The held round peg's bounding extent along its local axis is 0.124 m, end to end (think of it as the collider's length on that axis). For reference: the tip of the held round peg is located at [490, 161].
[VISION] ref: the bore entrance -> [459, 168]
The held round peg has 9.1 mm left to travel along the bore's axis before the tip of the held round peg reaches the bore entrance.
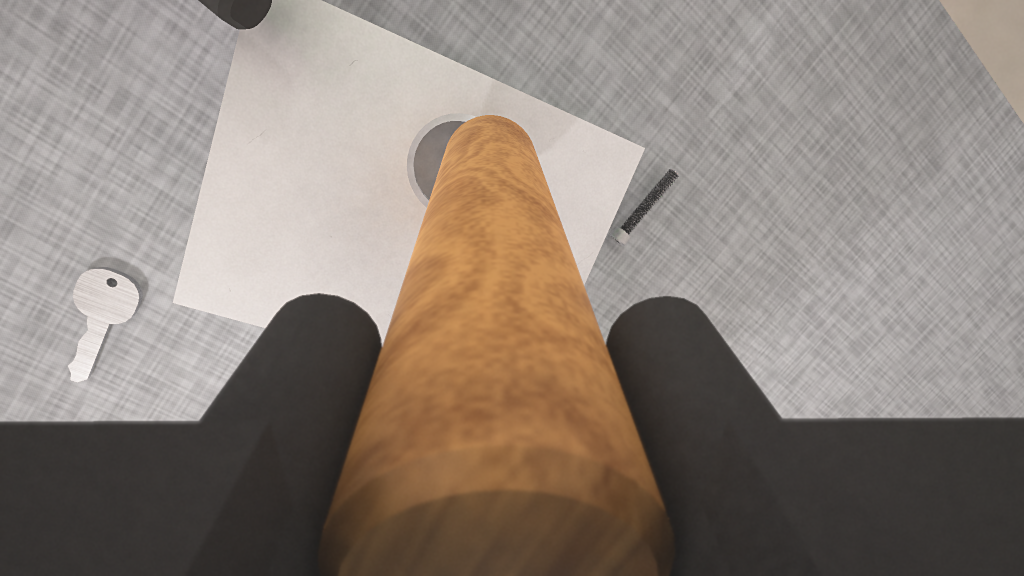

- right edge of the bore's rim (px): [504, 167]
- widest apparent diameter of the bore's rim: 94 px
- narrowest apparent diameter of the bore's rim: 90 px
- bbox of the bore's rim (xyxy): [413, 120, 504, 213]
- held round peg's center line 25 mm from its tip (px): [491, 186]
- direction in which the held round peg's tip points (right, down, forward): [-0.04, -0.48, 0.88]
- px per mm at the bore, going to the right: 3.2
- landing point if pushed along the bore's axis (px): [486, 159]
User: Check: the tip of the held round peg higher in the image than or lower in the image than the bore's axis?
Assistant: higher
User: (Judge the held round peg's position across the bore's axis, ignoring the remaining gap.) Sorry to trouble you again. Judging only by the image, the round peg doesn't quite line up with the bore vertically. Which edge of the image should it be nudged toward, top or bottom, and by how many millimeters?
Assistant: Bottom, 2.5 mm
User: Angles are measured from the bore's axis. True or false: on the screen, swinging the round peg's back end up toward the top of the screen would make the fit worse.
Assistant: False
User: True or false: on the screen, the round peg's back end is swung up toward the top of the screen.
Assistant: False
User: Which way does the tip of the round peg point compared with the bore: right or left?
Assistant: Right
